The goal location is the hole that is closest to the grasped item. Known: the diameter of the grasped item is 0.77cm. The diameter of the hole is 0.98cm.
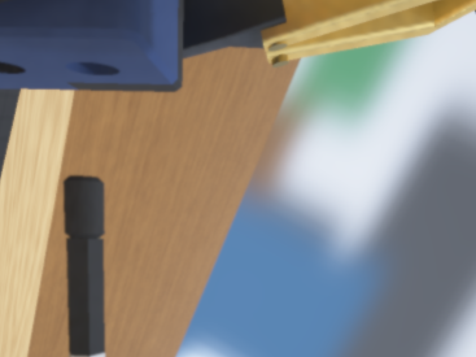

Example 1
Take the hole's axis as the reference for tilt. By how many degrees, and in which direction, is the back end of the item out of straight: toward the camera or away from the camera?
3°, toward the camera

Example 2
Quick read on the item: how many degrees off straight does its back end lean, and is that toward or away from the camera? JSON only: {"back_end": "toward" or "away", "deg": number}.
{"back_end": "toward", "deg": 3}

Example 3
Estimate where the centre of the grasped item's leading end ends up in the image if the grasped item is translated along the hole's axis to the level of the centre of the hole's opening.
(81, 68)

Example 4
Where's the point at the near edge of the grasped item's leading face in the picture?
(83, 175)

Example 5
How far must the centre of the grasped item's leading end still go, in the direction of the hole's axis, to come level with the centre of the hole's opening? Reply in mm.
19.9 mm

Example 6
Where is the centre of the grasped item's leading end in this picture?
(83, 176)

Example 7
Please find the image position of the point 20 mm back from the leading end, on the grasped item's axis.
(85, 277)

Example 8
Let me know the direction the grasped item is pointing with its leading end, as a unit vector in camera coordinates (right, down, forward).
[0.03, -0.99, -0.14]

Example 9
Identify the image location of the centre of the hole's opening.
(93, 69)

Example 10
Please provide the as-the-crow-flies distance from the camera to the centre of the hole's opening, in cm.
10.6 cm

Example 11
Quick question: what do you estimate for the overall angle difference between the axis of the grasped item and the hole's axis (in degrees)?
3
